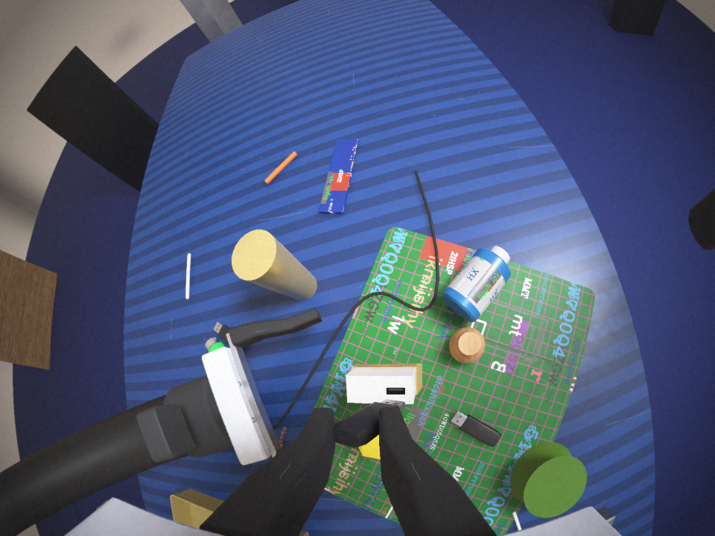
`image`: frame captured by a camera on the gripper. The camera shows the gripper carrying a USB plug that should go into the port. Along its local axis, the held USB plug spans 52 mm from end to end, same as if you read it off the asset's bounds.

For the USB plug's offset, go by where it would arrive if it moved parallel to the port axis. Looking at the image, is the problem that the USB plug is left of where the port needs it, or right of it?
It's right of it.
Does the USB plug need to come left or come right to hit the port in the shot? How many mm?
Left, 2.7 mm
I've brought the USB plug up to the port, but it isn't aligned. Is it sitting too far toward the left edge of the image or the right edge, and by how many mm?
The right edge, 2.7 mm
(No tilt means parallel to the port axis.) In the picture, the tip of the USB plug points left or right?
right
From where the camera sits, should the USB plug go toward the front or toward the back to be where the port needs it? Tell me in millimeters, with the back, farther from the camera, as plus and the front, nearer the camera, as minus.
+1.1 mm
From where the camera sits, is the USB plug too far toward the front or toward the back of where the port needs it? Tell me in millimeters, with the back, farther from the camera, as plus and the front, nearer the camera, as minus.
-1.1 mm
